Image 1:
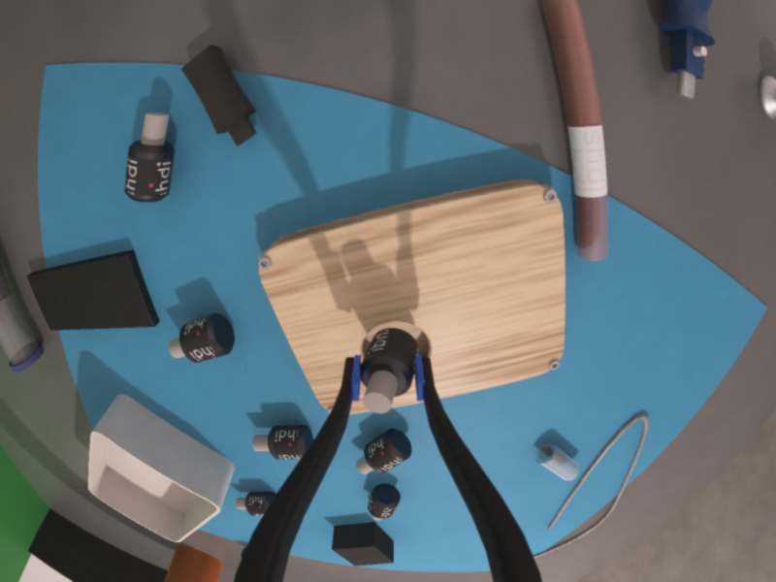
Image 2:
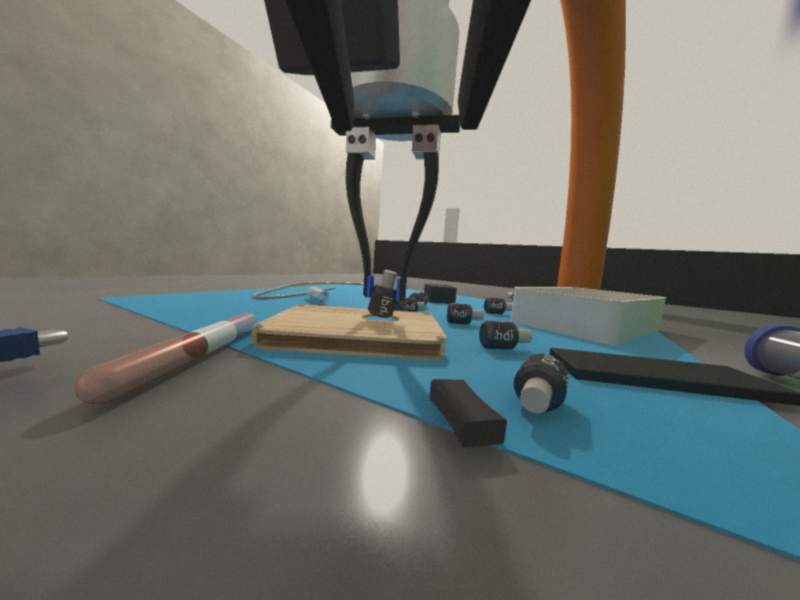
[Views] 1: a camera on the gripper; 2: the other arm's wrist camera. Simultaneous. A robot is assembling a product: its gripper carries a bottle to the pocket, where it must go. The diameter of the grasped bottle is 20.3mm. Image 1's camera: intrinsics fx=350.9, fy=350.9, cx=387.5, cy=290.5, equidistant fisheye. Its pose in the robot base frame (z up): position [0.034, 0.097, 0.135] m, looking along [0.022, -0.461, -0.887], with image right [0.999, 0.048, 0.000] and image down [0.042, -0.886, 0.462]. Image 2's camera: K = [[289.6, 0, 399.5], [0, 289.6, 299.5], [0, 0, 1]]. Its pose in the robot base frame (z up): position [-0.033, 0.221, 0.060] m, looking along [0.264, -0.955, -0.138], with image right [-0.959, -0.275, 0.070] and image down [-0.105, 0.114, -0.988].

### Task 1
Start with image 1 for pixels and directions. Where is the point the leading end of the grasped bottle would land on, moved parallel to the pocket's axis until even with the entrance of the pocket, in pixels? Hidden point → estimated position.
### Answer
[395, 340]

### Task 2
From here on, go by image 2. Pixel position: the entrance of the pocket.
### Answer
[381, 317]

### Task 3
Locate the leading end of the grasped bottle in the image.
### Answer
[379, 314]

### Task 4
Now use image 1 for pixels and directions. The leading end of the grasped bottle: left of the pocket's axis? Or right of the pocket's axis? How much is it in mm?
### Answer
Left, 0.1 mm

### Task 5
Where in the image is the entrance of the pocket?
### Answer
[395, 351]

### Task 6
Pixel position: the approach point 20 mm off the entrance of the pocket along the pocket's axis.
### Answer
[396, 381]

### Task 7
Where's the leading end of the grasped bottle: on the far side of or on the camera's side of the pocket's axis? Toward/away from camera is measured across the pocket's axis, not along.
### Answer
Camera's side

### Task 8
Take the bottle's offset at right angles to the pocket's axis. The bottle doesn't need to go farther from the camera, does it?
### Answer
Yes, it does.

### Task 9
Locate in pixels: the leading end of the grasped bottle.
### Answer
[395, 345]

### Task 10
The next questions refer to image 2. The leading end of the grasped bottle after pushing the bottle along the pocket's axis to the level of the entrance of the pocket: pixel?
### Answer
[379, 318]

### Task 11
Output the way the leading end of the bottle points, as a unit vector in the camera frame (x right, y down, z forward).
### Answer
[-0.26, 0.95, 0.19]

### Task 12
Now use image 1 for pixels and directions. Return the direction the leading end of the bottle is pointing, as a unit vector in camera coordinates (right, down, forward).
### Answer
[0.20, -0.45, 0.87]

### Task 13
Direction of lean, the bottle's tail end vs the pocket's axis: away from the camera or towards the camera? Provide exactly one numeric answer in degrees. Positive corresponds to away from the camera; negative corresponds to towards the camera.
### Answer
-1

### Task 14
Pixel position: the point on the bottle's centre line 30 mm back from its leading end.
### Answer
[380, 393]

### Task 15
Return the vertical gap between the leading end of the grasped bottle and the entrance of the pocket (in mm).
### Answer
3.5 mm

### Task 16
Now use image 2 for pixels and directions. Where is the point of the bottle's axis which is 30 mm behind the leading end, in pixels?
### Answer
[389, 277]

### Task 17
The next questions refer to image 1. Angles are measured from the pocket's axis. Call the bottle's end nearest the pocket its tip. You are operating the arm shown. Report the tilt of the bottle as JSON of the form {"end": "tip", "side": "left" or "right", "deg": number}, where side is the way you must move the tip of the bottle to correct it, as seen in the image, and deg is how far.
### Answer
{"end": "tip", "side": "left", "deg": 12}

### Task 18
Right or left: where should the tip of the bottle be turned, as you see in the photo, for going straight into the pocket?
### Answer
left
